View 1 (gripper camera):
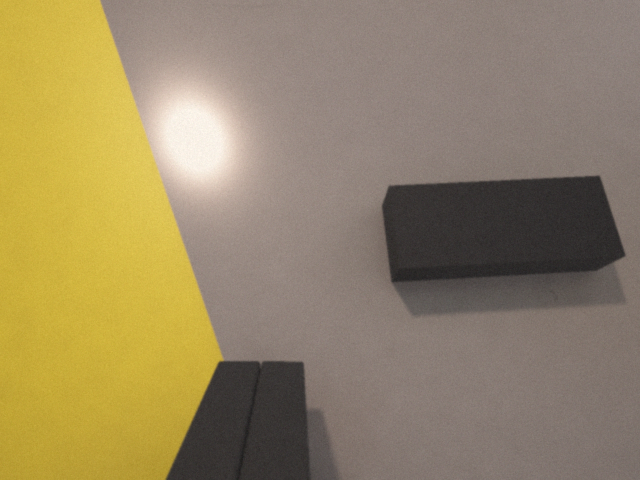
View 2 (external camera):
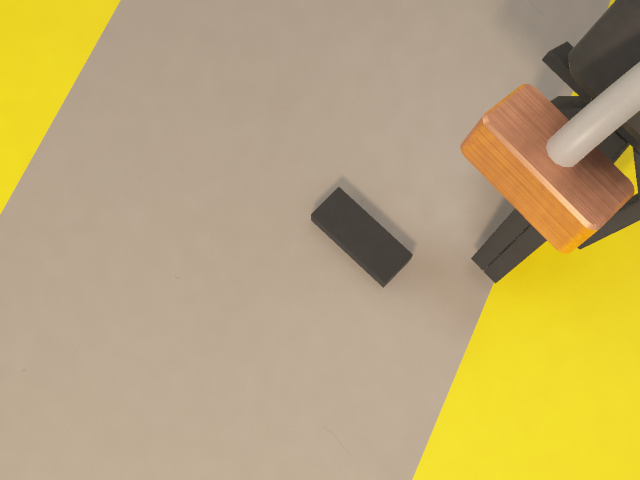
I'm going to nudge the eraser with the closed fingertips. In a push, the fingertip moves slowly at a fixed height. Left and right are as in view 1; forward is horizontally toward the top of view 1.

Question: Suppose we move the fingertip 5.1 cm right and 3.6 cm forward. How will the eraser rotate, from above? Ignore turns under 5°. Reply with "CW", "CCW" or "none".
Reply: CW

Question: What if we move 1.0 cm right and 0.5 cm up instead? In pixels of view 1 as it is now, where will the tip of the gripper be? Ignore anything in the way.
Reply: (310, 395)

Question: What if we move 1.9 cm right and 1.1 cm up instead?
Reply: (356, 392)

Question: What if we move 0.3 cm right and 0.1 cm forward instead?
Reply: (277, 389)

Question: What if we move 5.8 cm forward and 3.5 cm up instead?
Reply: (257, 53)

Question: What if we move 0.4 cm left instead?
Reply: (243, 396)
